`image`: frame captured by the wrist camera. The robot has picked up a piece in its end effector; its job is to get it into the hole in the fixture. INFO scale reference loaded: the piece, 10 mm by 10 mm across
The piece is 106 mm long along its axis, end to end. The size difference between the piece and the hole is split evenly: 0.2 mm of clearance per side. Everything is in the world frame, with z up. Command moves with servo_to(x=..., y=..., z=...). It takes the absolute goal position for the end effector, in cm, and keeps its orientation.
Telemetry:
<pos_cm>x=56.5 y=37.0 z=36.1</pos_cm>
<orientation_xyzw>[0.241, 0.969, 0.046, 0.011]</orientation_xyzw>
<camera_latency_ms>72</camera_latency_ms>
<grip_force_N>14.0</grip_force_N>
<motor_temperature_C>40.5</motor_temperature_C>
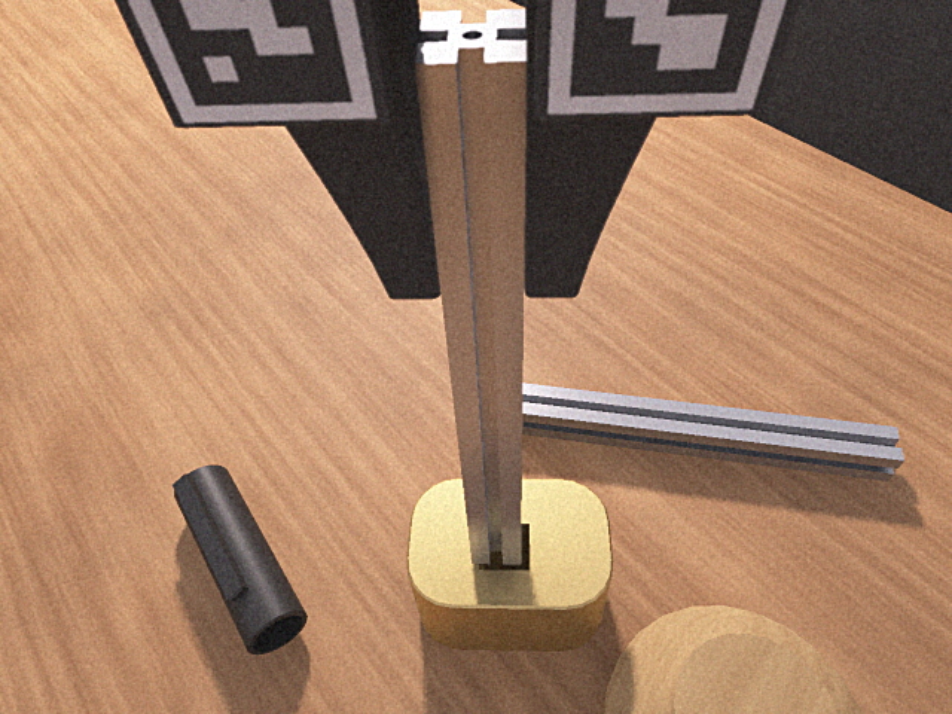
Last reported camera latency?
72 ms
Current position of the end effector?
x=56.5 y=37.0 z=36.1
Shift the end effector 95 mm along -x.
servo_to(x=47.0, y=37.0, z=36.1)
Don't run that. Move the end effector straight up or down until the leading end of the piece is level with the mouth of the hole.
servo_to(x=56.5, y=37.0, z=36.0)
